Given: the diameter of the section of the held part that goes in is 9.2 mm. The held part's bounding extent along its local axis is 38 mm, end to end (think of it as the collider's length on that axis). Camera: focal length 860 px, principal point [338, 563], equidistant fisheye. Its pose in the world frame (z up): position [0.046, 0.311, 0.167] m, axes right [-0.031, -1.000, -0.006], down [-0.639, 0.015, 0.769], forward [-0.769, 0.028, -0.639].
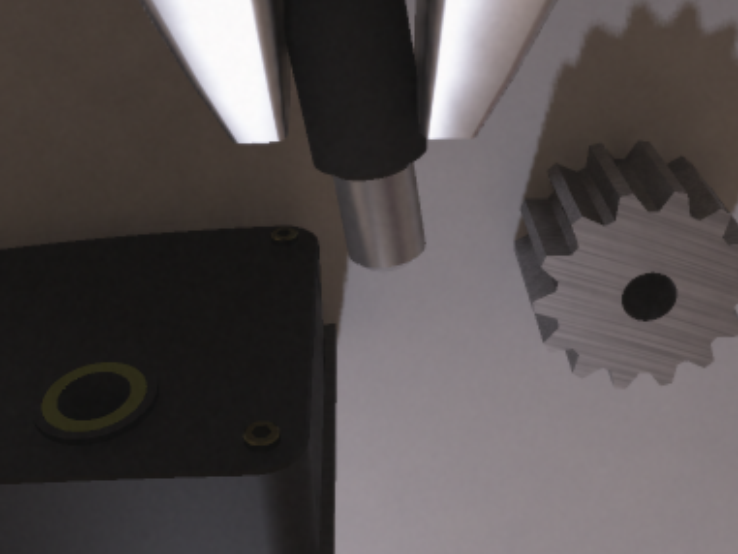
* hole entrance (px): [93, 395]
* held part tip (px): [388, 257]
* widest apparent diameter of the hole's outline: 77 px
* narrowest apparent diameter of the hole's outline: 45 px
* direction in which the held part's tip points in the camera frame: [0.18, 0.63, 0.75]
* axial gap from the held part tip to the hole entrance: 14.3 mm
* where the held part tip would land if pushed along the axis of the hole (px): [388, 353]
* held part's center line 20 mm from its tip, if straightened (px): [388, 101]
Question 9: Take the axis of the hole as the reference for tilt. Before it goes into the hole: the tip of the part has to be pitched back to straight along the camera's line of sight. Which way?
Away from the lens
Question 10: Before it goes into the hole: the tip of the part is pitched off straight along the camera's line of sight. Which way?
Toward the lens
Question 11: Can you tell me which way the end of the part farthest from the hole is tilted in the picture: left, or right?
Left
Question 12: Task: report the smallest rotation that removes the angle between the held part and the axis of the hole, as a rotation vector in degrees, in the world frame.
[0, 0, -8]
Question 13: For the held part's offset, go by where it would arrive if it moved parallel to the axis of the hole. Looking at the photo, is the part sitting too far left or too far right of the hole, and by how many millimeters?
Too far right, 38.1 mm
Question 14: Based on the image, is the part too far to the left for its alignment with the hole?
No
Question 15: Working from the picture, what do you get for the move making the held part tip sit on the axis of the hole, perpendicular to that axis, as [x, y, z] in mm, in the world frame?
[0.0, 37.6, 6.6]
